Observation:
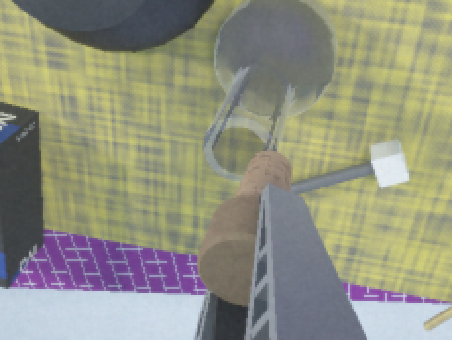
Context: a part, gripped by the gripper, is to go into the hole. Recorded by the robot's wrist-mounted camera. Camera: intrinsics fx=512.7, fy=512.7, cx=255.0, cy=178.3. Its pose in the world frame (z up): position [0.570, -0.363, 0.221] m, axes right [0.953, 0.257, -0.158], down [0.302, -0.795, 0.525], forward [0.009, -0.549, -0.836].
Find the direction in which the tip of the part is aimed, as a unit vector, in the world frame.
[0.00, 0.00, -1.00]
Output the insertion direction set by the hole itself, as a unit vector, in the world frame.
[0.00, 0.00, -1.00]
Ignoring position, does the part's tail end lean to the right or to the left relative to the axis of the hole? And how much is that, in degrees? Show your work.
Tip at (270, 169)
30 mm back along its center line: (253, 235)
If it were straight, that would be at (253, 235)
The difference has a component of 0.0 px to the right
At about 4.25 px/mm, that's 0.0 / 4.25 = 0.0 mm
Its tail end leans asin(0.0 / 30) = 0° that way
Answer: 0°
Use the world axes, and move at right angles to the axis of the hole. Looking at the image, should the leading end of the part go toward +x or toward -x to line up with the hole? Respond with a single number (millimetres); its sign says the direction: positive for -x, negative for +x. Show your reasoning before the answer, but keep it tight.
Move to the right ≈ -9.9 mm, along [1.00, 0.00, 0.00]
Move further from the camera ≈ -1.7 mm, along [0.00, -1.00, 0.00]
x: -9.9 × 1.0 + -1.7 × 0.0 = -9.9 mm
Answer: +9.9
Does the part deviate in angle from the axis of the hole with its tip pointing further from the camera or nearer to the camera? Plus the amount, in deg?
0°
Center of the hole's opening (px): (239, 151)
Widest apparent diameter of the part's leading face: 44 px
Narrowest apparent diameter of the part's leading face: 37 px
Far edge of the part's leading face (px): (264, 186)
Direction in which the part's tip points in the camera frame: [0.16, -0.53, 0.84]
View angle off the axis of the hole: 31°
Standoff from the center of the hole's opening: 1.7 mm
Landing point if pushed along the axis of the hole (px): (271, 166)
